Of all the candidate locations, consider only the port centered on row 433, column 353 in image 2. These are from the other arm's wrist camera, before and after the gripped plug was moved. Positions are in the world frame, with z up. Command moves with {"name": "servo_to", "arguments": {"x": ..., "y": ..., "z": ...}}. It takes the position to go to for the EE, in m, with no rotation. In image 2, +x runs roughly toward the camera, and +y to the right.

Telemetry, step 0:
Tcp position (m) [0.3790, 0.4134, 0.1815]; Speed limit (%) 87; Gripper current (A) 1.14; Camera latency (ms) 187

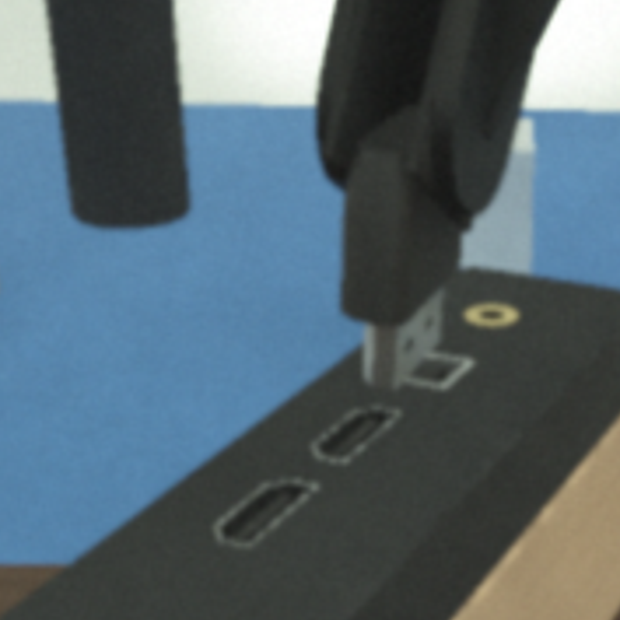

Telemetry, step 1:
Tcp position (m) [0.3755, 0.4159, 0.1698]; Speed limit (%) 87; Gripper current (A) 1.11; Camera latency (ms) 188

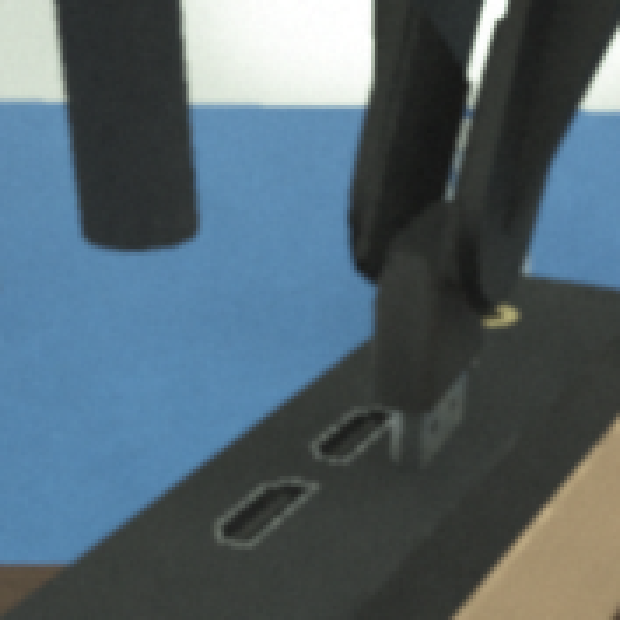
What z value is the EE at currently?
0.1698 m
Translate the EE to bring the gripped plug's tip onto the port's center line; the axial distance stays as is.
{"name": "servo_to", "arguments": {"x": 0.3718, "y": 0.4072, "z": 0.1698}}
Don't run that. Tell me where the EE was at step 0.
[0.3790, 0.4134, 0.1815]
